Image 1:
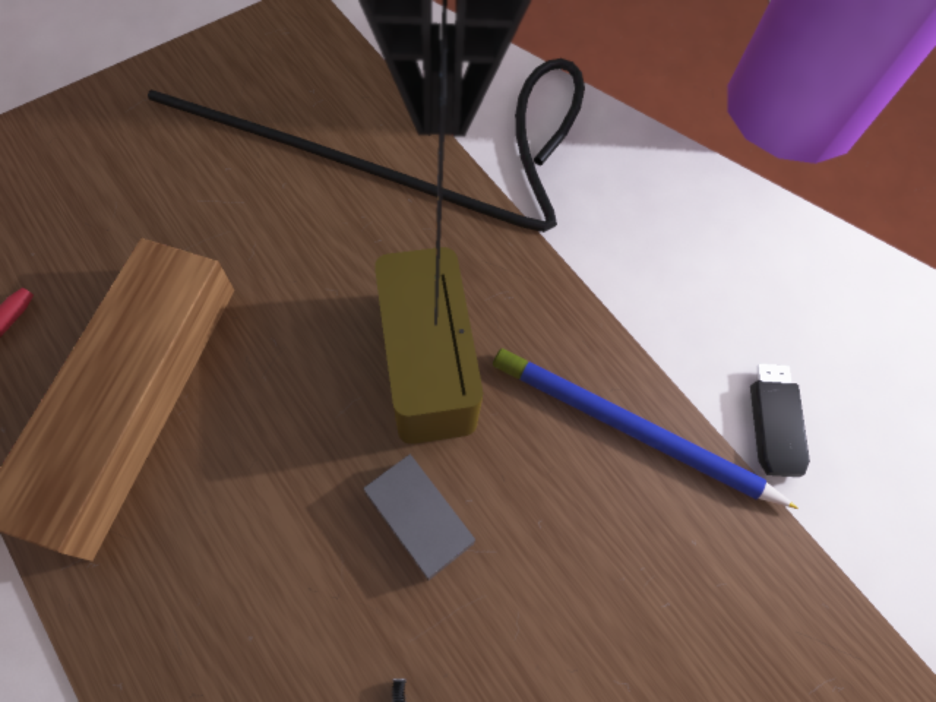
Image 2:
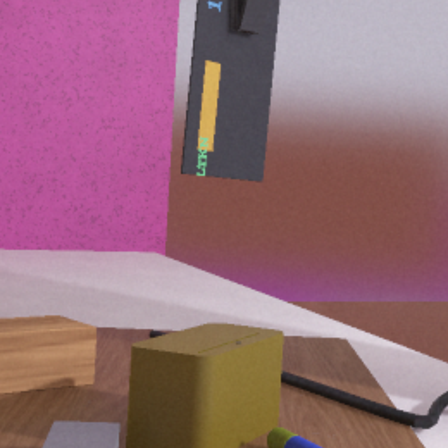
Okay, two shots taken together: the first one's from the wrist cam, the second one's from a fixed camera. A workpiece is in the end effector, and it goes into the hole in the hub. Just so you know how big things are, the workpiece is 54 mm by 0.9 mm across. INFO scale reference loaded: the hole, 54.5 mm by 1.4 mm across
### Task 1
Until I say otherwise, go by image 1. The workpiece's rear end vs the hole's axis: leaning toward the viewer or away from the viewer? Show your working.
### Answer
If it were straight, the workpiece would be seen about 32° from end-on
It's seen about 35° from end-on
Its rear end leans 35 - 32 = 3° away from the viewer, so its tip points toward the viewer
=> Away
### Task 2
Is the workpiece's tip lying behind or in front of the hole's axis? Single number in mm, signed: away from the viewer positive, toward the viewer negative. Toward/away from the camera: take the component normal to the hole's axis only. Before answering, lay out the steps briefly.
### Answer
Image 1: tip at (437, 250), hole at (453, 332)
Image 2: tip at (223, 178), hole at (230, 342)
Let g be the gap along the axis, d the offset away from image 1's camera, and s the offset to the right in image 1
s ≈ -6.6 mm
In image 1 it looks 25.5 mm out along the axis: 0.43 g + 0.9 d + 0.03 s = 25.5
In image 2 it looks 62.9 mm out along the axis: 0.98 g + 0.14 d - 0.1 s = 62.9
Solving: g = 63.8 mm, d = -1.9 mm
=> -1.9
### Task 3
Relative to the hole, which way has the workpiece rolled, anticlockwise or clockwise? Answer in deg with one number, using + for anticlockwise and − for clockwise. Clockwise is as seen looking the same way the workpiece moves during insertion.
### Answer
-10
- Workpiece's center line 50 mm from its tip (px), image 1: (440, 136)
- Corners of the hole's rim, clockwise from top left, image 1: (441, 276), (444, 276), (465, 393), (462, 393)
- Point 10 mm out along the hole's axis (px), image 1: (453, 321)
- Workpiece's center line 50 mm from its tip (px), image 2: (236, 50)
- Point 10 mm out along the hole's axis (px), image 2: (231, 316)
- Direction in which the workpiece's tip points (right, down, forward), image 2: [-0.09, 1.00, -0.02]
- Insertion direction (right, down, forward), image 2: [-0.06, 1.00, 0.02]
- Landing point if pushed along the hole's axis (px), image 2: (214, 340)
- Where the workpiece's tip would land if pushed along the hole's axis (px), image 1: (436, 335)
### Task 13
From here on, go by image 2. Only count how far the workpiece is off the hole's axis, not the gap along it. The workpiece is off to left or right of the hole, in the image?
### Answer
Left
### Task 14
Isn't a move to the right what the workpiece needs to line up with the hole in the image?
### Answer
Yes
